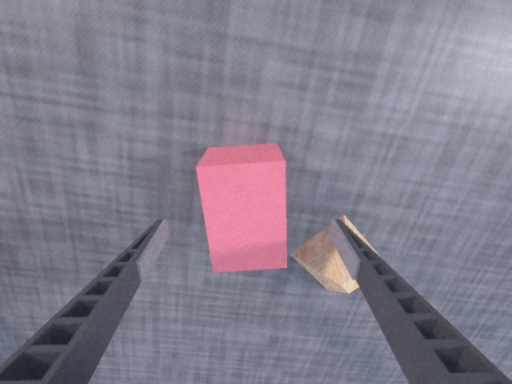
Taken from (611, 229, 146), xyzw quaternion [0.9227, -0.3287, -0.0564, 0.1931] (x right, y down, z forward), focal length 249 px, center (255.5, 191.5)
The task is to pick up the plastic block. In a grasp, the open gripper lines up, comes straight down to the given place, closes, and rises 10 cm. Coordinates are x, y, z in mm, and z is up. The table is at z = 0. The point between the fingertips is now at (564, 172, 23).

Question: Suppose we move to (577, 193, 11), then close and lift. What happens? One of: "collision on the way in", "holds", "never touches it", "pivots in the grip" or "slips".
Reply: holds
